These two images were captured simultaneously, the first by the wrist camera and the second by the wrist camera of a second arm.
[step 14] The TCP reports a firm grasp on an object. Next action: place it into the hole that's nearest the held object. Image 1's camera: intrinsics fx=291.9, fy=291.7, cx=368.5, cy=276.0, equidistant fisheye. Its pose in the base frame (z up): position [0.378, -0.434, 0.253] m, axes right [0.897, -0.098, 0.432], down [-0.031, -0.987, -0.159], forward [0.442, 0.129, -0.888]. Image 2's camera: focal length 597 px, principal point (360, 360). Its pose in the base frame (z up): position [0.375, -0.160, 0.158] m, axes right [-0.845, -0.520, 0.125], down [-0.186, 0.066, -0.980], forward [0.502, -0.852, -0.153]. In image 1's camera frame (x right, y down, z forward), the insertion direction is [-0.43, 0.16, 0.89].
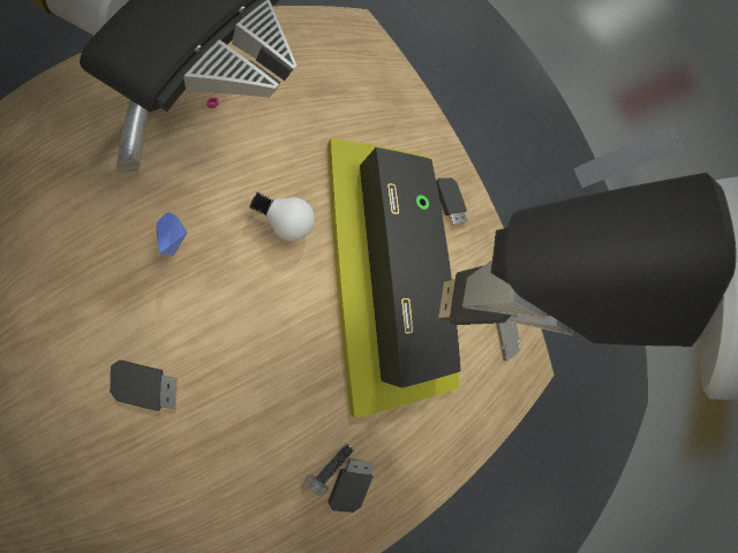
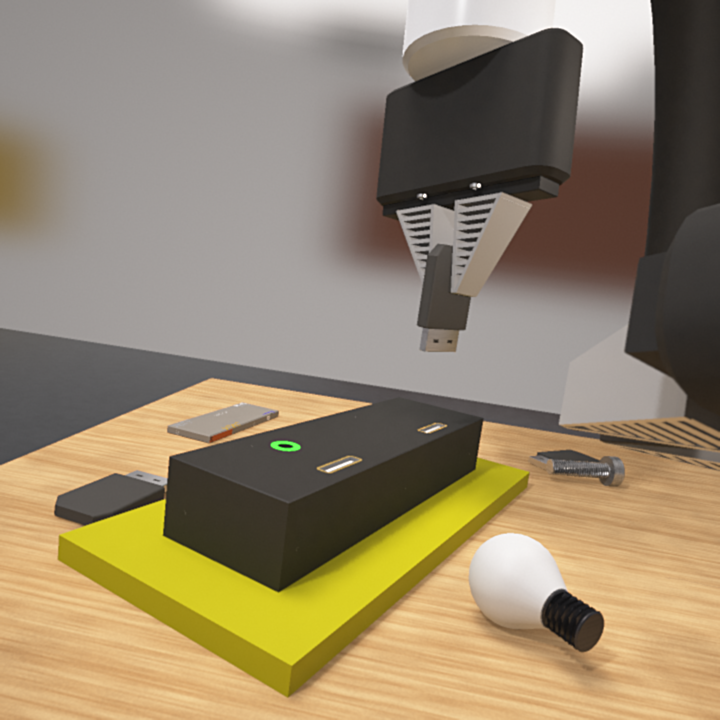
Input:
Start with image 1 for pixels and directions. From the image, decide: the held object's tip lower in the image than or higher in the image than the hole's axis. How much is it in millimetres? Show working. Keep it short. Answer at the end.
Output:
Tip at (444, 300), hole at (407, 315)
Gap along the axis ≈ 40.5 mm
Pushed straight in, it lands at (406, 305)
Its miss has a component of 10.1 px toward the top of the picture
Scale that way ≈ 1.43 px/mm
Offset = 10.1 / 1.43 = 7.1 mm
Final answer: higher, 7.1 mm
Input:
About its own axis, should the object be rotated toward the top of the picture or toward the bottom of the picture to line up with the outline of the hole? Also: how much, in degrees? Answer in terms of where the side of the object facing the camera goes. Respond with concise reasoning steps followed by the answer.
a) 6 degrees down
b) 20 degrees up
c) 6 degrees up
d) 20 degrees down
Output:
Across its tip, its midline runs from (441, 319) to (446, 282)
Matched to the hole, that would run from (446, 319) to (441, 281)
So it's rolled about 20° toward the top of the picture
Final answer: d
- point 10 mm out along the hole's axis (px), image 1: (415, 315)
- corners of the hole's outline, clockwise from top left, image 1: (402, 299), (408, 299), (411, 331), (406, 332)
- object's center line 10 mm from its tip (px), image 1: (455, 298)
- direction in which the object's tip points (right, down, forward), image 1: [-0.42, 0.16, 0.89]
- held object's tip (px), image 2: (437, 351)
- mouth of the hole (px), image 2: (432, 427)
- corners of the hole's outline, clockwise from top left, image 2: (418, 430), (437, 423), (445, 425), (427, 432)
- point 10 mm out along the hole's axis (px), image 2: (435, 409)
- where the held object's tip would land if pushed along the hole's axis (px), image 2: (426, 430)
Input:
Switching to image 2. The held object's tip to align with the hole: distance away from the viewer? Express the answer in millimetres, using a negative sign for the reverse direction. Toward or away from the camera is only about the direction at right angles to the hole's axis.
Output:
6.4
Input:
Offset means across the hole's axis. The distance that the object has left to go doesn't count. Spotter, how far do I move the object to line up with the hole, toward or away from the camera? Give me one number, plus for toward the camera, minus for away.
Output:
-6.4 mm
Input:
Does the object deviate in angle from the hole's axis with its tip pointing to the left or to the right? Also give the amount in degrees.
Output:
left, 1 degree
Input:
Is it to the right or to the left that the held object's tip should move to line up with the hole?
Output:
right
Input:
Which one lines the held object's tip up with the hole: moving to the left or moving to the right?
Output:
right
